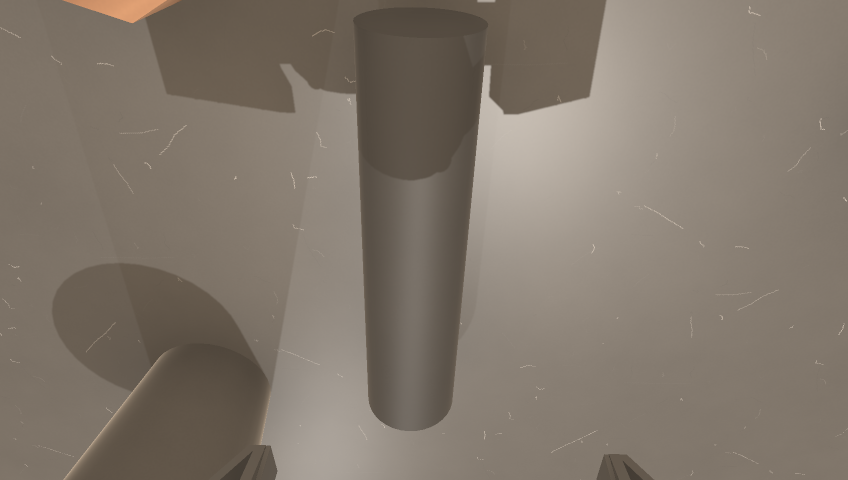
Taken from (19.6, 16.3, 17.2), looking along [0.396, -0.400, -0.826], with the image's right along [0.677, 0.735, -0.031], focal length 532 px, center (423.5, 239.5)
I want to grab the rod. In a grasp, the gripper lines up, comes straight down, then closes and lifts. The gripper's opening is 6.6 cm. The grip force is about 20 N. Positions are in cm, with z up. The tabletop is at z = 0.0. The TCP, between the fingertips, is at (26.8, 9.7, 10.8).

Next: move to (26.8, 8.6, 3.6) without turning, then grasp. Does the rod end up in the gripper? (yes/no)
no

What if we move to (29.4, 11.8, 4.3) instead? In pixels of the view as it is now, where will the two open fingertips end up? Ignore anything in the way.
(438, 280) and (655, 283)

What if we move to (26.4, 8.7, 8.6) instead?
(258, 384) and (531, 390)
